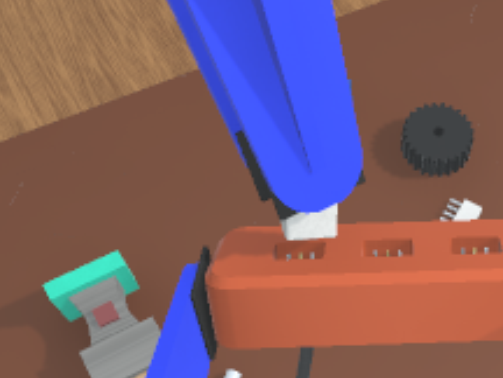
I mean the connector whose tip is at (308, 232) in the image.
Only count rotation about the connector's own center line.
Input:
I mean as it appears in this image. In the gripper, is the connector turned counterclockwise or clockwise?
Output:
Clockwise
